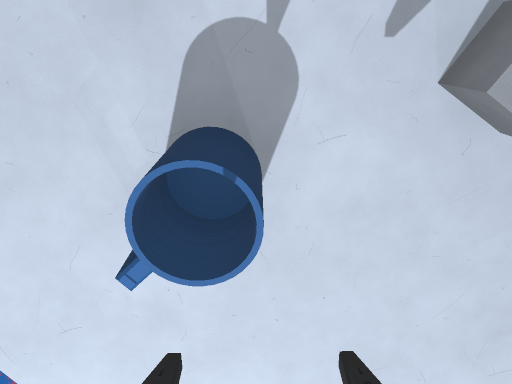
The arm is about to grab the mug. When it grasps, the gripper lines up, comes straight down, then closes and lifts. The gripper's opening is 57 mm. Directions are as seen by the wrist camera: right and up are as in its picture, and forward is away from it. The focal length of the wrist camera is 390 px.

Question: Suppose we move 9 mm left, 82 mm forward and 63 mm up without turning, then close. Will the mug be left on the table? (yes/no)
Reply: no
